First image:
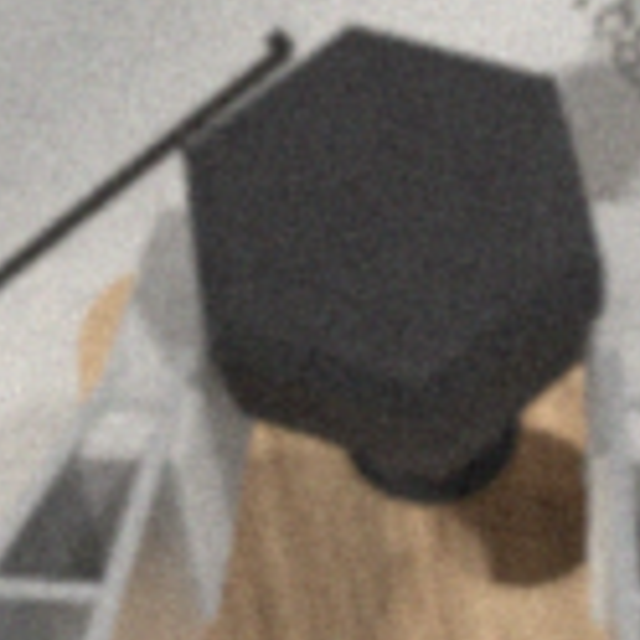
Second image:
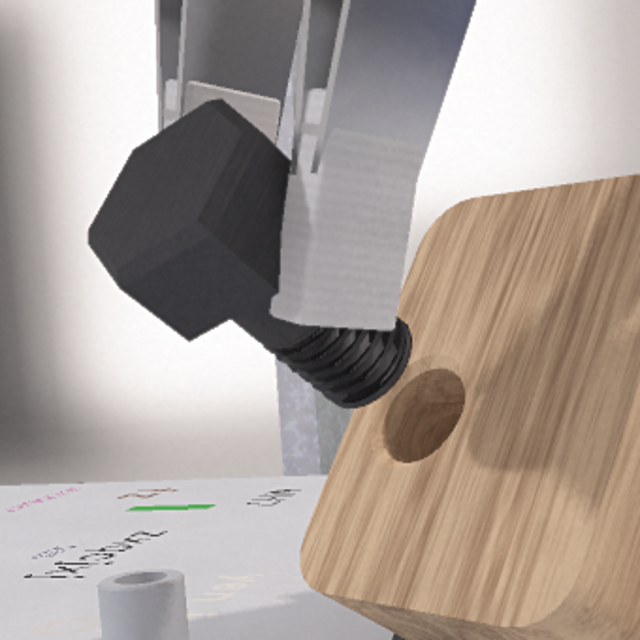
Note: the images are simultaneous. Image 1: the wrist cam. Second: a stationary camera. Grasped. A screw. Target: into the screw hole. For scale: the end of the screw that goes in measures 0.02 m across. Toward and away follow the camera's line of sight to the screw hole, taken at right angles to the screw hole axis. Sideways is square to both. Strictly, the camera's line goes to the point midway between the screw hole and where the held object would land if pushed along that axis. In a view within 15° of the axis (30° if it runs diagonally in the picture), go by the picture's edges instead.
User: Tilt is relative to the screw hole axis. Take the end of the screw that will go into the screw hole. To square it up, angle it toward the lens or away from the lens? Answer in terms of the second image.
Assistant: Toward the lens

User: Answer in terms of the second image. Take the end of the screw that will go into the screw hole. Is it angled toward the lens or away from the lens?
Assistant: Away from the lens

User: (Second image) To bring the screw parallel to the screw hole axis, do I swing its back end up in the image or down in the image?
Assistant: down

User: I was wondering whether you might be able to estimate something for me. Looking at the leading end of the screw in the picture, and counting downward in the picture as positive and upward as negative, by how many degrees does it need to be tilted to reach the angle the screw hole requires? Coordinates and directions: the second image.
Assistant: -4°

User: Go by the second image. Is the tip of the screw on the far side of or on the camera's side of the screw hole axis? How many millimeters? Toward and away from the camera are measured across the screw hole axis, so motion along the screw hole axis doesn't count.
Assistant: 10.2 mm to the camera's side

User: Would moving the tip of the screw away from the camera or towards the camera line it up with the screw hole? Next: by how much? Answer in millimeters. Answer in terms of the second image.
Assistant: 10.2 mm away

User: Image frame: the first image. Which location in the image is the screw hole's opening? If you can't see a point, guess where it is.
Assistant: (521, 499)

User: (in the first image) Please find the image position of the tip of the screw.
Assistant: (432, 423)

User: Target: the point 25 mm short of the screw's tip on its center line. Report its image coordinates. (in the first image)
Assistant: (413, 335)

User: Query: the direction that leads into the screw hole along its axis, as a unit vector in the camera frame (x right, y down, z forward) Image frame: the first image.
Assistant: [-0.03, 0.58, 0.81]

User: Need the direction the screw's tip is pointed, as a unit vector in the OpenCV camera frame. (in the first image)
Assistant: [0.03, 0.54, 0.84]

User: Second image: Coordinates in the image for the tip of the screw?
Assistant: (370, 364)

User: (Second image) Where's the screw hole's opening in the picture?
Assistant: (416, 410)

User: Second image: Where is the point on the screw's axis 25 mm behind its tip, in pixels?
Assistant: (281, 286)

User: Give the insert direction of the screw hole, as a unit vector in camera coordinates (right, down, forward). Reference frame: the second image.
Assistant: [0.62, 0.47, 0.63]

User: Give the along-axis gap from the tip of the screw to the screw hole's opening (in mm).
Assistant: 23.3

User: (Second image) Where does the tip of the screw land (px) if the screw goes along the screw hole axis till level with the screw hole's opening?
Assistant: (449, 422)

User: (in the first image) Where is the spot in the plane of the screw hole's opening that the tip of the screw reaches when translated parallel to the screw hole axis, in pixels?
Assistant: (435, 495)
